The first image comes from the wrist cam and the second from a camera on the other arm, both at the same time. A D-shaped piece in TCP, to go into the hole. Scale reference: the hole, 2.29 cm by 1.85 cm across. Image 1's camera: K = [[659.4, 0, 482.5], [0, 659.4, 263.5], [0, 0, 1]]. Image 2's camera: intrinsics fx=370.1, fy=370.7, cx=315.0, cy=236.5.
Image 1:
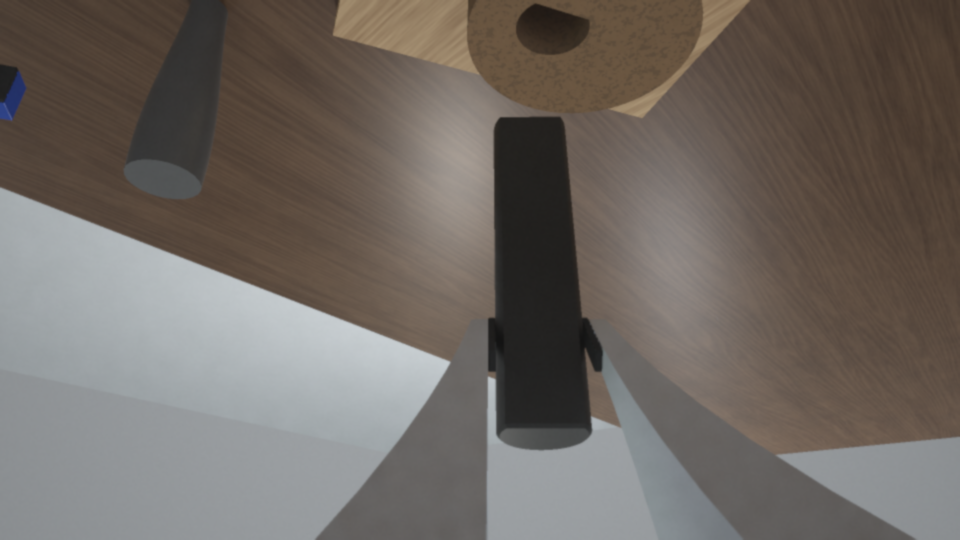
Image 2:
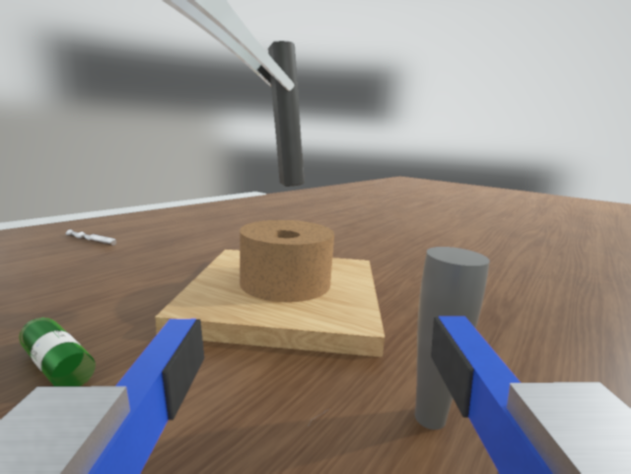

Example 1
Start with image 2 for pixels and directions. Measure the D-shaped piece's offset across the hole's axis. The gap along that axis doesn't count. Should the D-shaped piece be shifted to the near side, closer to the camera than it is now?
No

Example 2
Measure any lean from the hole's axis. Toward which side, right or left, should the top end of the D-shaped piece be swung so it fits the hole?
right

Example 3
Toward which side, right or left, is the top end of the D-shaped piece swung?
left

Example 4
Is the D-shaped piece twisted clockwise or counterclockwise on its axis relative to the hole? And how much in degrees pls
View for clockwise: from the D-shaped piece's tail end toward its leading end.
counterclockwise, 21°

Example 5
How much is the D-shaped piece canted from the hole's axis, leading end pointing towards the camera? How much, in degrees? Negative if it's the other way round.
-1

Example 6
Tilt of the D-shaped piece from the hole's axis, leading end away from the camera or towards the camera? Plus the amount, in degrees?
away, 1°

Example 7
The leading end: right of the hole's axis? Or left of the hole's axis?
right

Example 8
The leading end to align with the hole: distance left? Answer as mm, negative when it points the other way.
2

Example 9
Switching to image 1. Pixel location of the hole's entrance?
(552,28)

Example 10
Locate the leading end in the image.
(529,129)

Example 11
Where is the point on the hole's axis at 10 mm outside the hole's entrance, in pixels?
(553,52)

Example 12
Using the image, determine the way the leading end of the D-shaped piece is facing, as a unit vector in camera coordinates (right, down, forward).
[0.00, -0.84, 0.55]

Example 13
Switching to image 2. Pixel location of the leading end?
(290,184)

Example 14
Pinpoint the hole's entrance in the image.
(284,234)

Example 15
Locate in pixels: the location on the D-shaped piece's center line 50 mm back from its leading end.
(284,109)

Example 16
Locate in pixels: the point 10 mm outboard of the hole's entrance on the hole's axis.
(285,221)

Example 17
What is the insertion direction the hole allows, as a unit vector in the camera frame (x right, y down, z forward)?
[-0.06, 0.96, 0.27]

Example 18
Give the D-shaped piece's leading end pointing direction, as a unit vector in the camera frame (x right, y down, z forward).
[0.06, 0.96, 0.29]

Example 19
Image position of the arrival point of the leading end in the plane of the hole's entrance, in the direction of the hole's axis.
(288,236)

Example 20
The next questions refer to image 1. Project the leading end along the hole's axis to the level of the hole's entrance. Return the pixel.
(526,29)

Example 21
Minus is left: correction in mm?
8 mm
